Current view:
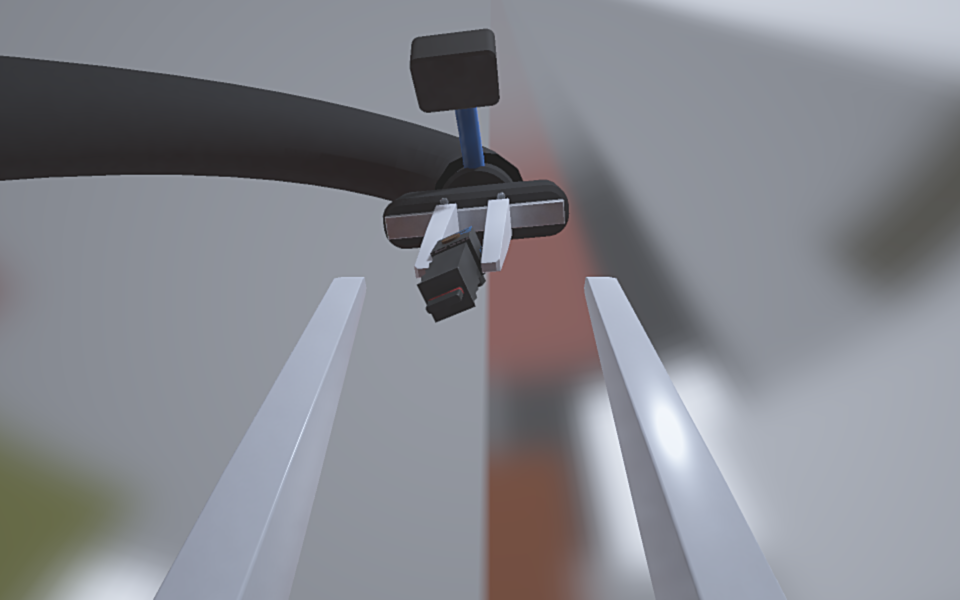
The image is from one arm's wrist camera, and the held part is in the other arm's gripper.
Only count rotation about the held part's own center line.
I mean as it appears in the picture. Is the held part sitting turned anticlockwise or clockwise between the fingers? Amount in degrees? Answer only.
Anticlockwise, 18.2°
